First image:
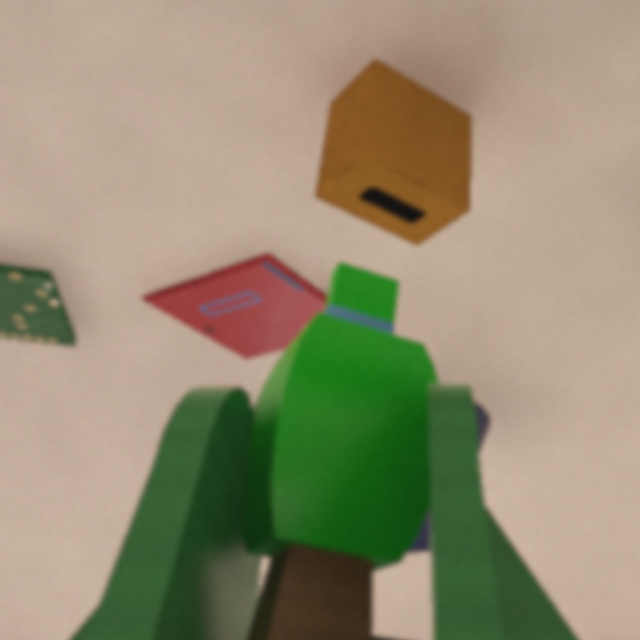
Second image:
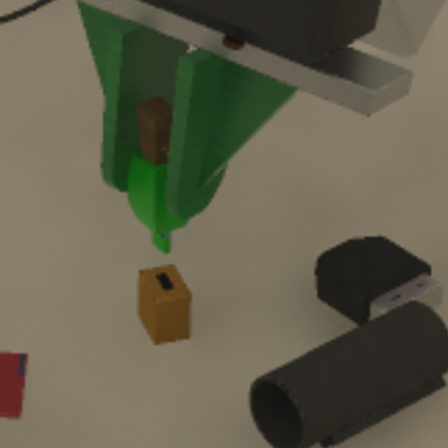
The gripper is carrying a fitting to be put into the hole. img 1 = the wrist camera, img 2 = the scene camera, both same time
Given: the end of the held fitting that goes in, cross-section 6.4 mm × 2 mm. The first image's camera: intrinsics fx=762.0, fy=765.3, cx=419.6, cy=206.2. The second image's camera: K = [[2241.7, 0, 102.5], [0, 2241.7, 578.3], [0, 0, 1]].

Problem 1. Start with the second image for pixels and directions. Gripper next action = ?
Tilt the fitting's rear end 3° right, pivoting on its tip. Roll it 12° clockwise, as seen from its rear end. Shift the fitting 1.1 mm right and 1.7 mm towards the camera. Then push it straight in.
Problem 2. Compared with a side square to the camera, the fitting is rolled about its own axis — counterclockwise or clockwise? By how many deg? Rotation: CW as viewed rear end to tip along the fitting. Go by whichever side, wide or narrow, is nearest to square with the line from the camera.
Can't tell exactly from this view: probably between 7° counterclockwise and 51° counterclockwise. A closer look or another angle would help.
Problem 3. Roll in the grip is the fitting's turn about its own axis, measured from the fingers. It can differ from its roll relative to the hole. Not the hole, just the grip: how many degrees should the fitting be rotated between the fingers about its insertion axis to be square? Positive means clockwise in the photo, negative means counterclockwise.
-26°
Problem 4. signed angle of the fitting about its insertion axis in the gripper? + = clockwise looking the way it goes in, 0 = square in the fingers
+26°
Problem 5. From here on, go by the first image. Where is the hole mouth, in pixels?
[392, 205]
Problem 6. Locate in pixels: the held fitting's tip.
[366, 274]
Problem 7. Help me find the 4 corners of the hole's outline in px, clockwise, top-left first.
[355, 197], [371, 184], [429, 213], [412, 225]
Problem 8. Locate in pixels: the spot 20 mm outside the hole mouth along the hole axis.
[376, 389]
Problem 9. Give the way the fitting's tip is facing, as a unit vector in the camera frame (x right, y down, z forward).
[0.10, -0.81, 0.58]
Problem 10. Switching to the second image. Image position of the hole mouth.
[164, 281]
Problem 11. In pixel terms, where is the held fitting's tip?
[161, 247]
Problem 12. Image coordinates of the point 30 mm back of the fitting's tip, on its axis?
[158, 138]
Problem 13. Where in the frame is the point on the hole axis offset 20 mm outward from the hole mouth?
[166, 212]
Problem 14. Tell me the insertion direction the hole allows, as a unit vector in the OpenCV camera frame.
[0.00, 0.74, 0.67]
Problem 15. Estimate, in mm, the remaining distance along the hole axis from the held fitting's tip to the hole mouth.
8.9 mm
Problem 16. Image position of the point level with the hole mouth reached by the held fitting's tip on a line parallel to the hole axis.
[160, 277]
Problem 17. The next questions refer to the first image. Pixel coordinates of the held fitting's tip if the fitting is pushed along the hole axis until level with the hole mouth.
[374, 200]
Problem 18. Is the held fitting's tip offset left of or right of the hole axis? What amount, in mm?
Left, 1.9 mm
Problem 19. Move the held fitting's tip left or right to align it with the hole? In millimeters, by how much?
Right, 1.9 mm
